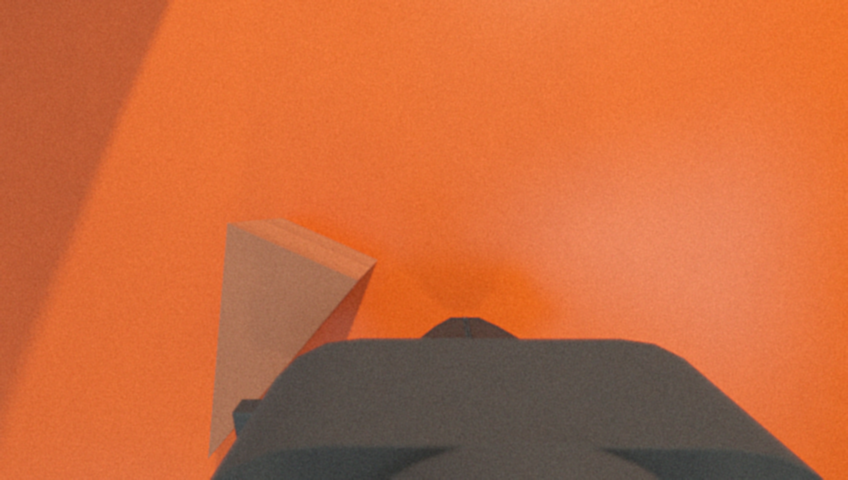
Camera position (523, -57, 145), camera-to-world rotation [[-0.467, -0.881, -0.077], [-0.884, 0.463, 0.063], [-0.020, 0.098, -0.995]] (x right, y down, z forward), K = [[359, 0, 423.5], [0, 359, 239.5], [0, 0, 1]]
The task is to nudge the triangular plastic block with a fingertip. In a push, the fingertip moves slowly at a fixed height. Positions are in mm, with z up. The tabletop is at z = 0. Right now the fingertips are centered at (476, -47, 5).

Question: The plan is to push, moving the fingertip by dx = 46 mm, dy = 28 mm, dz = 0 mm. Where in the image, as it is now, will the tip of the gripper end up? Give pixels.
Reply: (348, 252)

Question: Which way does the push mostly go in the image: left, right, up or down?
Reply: left

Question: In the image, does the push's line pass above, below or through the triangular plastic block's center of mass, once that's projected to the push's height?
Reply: Above it

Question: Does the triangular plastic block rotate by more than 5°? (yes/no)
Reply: yes

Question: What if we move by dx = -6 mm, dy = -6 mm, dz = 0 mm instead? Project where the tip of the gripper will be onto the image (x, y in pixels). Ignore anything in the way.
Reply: (485, 326)
